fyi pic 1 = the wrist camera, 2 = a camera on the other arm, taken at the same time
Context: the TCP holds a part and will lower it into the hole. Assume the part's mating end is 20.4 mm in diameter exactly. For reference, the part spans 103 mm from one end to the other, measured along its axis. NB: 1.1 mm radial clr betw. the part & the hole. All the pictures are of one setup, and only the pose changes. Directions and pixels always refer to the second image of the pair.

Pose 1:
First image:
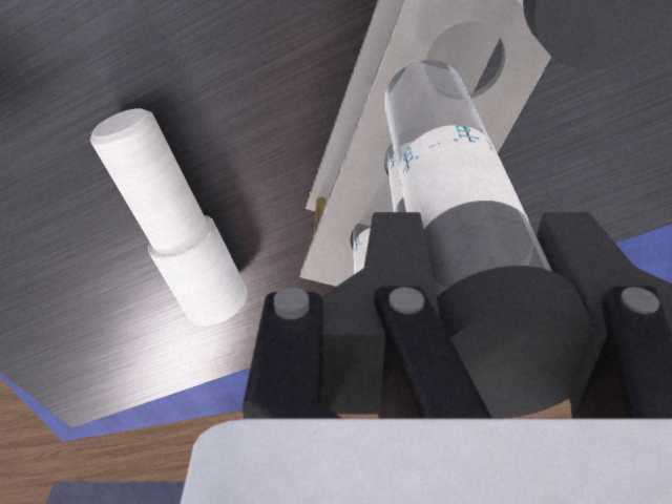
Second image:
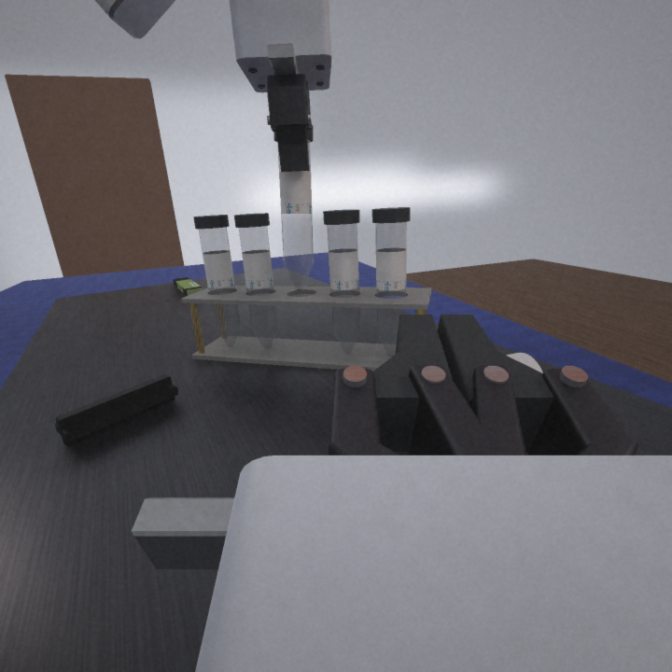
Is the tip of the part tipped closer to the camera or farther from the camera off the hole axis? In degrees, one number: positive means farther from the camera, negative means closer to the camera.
-2.0

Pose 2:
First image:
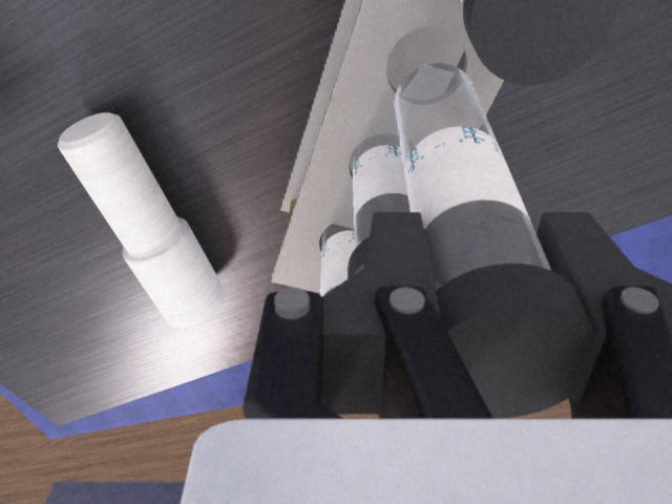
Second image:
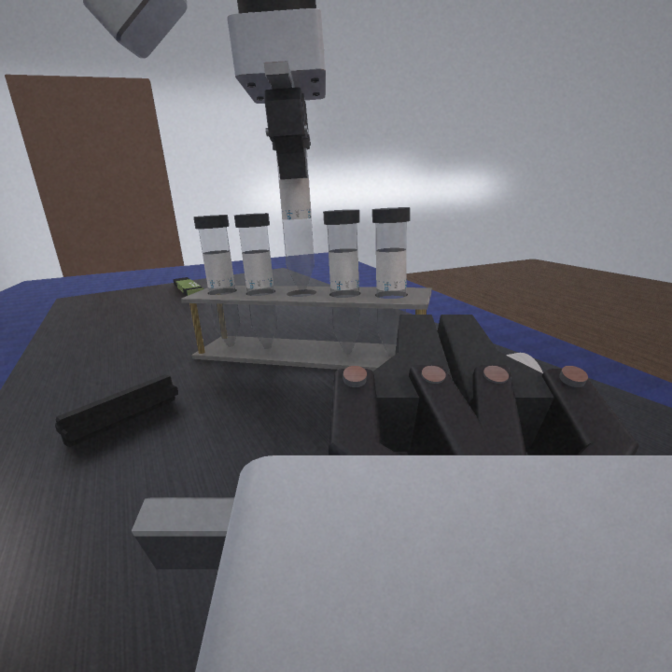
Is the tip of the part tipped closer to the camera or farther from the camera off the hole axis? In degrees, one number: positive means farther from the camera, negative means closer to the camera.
0.1

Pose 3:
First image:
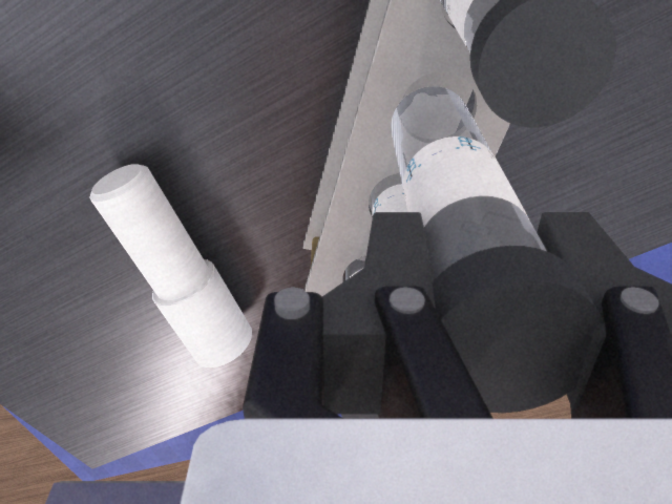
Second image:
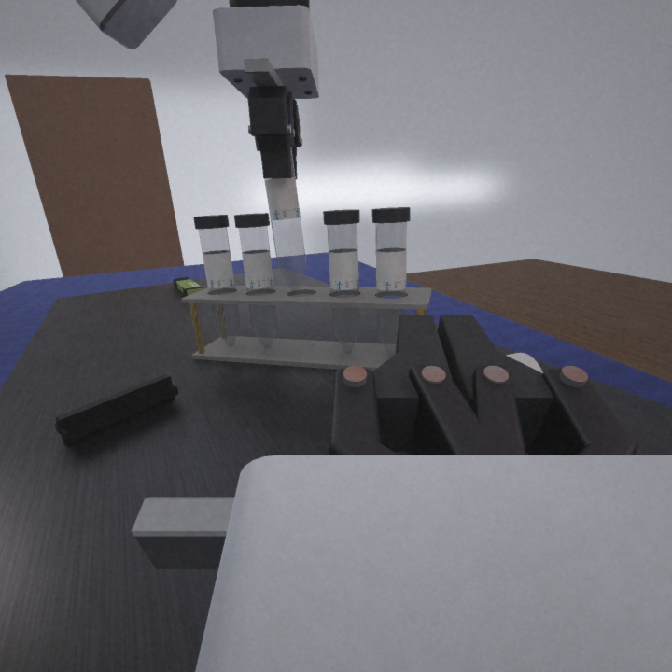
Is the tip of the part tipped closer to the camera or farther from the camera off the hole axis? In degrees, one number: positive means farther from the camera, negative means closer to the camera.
-0.6
